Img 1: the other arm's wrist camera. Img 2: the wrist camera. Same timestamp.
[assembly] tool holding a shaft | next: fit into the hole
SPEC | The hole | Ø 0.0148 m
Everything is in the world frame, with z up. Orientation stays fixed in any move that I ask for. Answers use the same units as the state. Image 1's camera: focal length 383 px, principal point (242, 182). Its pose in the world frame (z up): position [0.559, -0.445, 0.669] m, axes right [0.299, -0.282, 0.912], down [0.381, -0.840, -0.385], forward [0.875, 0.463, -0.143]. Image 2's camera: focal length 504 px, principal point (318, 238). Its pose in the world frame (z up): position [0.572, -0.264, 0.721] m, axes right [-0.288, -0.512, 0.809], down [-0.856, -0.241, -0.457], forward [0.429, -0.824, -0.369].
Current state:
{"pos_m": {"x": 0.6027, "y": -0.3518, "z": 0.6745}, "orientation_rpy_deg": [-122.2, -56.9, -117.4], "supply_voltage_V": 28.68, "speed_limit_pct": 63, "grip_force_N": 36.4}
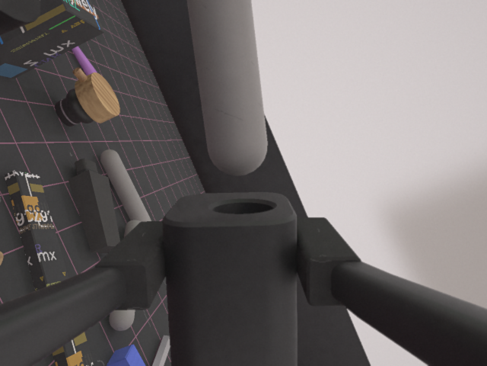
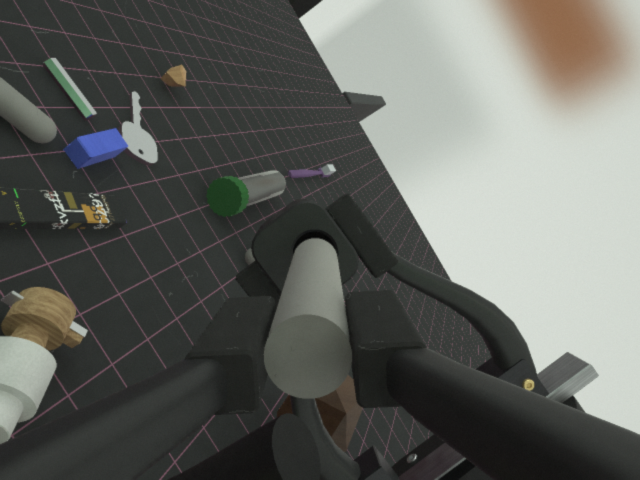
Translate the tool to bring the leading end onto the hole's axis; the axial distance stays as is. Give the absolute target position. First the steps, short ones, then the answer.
Now at {"x": 0.6027, "y": -0.3518, "z": 0.6745}
Move by {"x": 0.0001, "y": 0.0000, "z": 0.0001}
x: 0.6027 + 0.0001 = 0.6028
y: -0.3518 + 0.0000 = -0.3518
z: 0.6745 + 0.0001 = 0.6746
Final answer: {"x": 0.6028, "y": -0.3518, "z": 0.6746}
